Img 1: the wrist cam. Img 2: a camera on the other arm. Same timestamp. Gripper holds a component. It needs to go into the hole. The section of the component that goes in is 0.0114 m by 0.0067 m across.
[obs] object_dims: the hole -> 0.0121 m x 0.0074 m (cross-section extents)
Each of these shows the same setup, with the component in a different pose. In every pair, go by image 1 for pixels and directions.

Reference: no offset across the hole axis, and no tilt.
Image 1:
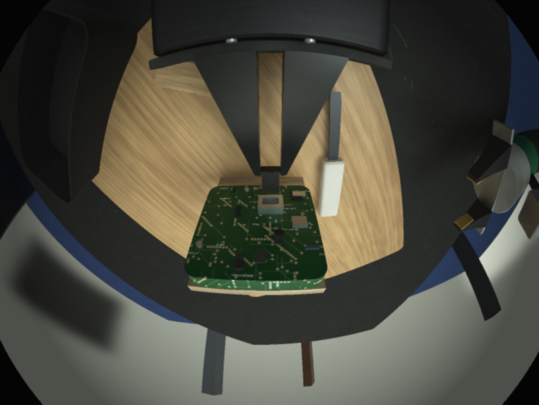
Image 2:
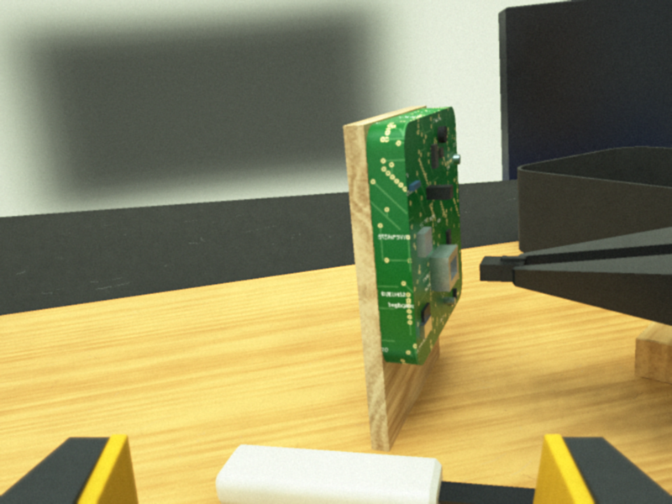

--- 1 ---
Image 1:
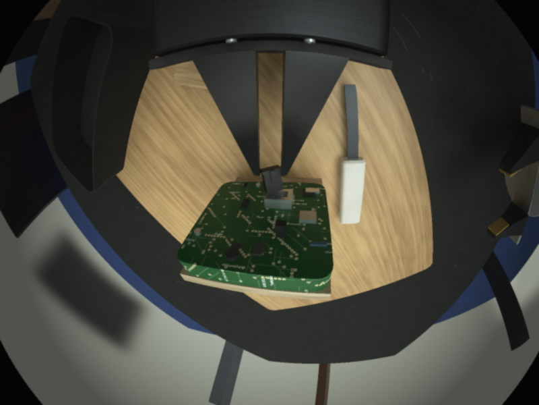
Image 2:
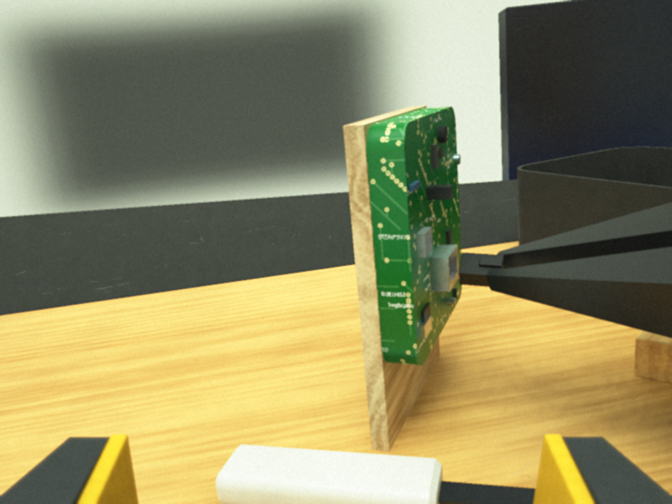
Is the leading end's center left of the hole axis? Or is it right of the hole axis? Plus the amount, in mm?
Left, 3.4 mm

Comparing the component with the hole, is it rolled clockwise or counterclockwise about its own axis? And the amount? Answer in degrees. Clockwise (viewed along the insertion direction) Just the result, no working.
Counterclockwise, 28°

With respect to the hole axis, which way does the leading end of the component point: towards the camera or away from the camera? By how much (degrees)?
Towards, 6°

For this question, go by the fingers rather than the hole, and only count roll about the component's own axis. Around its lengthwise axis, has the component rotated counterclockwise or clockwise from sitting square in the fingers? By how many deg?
Counterclockwise, 18°

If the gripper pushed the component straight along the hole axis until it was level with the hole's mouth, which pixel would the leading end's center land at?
(273, 192)

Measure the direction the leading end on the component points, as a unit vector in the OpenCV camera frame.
[0.14, 0.85, 0.51]

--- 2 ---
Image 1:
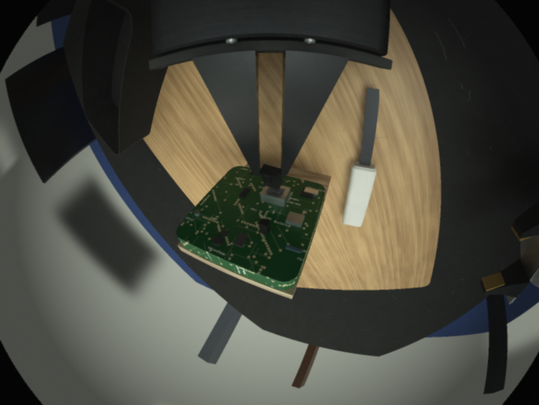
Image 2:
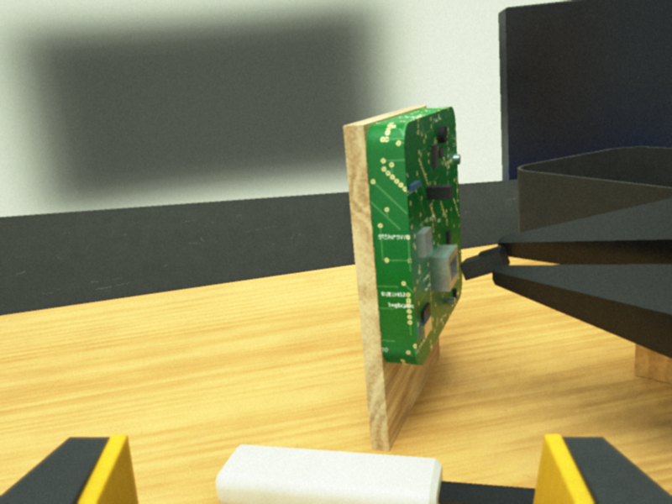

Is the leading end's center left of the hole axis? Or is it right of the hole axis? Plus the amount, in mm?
Left, 1.5 mm

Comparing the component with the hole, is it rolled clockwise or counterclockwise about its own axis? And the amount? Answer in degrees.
Clockwise, 5°

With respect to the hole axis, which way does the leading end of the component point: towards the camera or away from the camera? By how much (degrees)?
Away, 17°

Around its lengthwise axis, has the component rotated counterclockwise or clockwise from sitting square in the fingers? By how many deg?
Clockwise, 26°

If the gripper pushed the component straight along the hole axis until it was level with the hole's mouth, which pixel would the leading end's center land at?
(273, 188)

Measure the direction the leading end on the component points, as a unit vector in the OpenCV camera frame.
[0.14, 0.46, 0.88]
